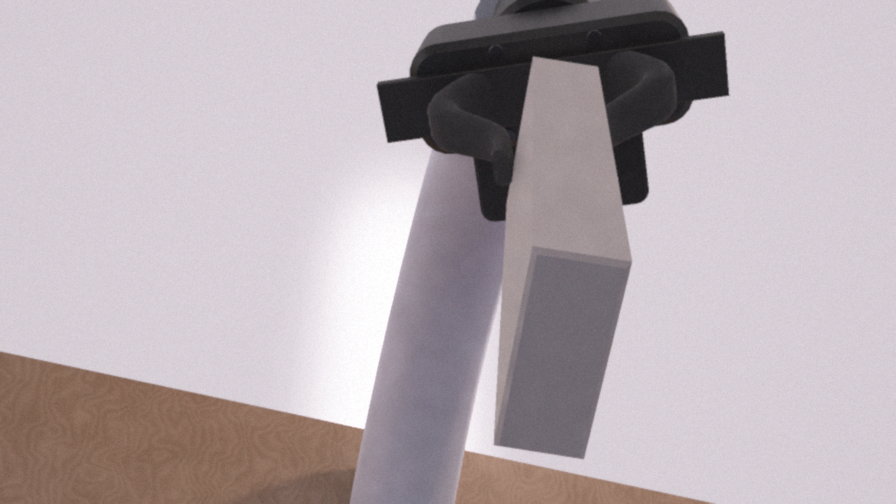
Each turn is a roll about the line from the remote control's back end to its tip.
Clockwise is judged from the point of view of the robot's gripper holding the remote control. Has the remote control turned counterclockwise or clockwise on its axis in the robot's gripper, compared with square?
Counterclockwise
